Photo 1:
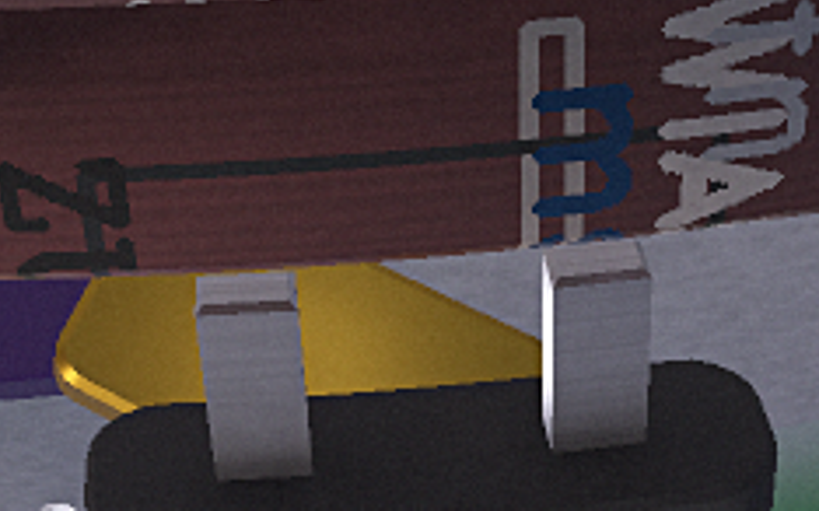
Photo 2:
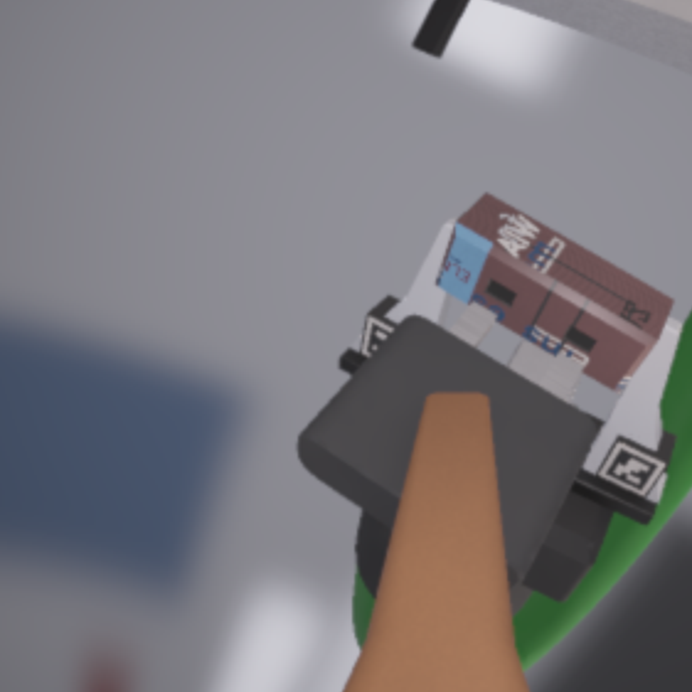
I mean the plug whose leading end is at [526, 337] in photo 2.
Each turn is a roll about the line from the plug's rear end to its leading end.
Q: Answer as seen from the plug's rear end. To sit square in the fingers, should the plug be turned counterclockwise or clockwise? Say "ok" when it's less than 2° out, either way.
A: counterclockwise
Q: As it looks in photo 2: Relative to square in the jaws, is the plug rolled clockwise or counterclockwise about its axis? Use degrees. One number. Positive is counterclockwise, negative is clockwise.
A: -18
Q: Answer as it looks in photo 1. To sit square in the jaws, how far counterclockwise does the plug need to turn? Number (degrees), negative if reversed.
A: -18
